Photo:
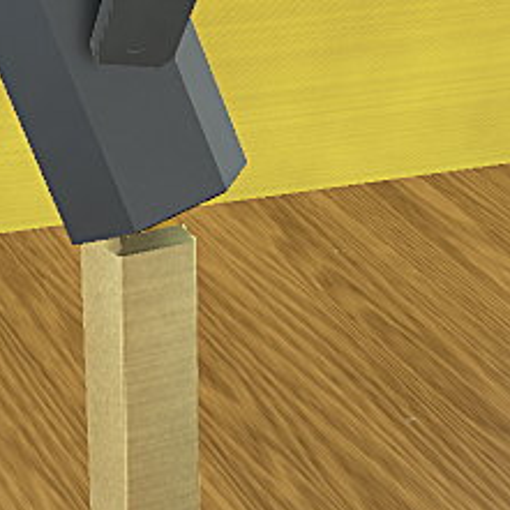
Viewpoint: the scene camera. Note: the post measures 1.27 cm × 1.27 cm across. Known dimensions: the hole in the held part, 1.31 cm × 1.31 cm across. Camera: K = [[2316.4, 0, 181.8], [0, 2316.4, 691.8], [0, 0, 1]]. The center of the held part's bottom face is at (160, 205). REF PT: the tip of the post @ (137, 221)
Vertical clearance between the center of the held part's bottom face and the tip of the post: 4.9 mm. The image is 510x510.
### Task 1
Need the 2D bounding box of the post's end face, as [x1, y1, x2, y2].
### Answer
[87, 203, 188, 239]

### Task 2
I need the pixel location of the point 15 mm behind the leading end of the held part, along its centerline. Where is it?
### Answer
(118, 102)

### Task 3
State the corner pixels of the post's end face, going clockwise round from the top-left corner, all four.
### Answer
(87, 216), (152, 203), (188, 225), (122, 239)

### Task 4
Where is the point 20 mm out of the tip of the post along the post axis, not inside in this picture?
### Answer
(134, 81)

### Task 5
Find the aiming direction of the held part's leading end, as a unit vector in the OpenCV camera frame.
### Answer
[0.38, 0.85, 0.37]

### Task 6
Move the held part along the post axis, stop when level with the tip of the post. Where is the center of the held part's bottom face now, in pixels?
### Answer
(161, 238)

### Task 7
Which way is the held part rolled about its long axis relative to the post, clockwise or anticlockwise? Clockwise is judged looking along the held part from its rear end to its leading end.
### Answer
Clockwise

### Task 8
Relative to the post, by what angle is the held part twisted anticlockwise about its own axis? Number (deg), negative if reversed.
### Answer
-12

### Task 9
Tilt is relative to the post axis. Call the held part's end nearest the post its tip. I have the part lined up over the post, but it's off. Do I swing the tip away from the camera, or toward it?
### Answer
Away from the camera.

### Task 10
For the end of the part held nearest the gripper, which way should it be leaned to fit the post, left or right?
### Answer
right

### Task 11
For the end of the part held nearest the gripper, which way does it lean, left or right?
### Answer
left

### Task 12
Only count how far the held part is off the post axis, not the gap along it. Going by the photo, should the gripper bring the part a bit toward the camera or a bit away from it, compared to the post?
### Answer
A bit away from the camera, 7.1 mm.

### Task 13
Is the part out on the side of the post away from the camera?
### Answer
No
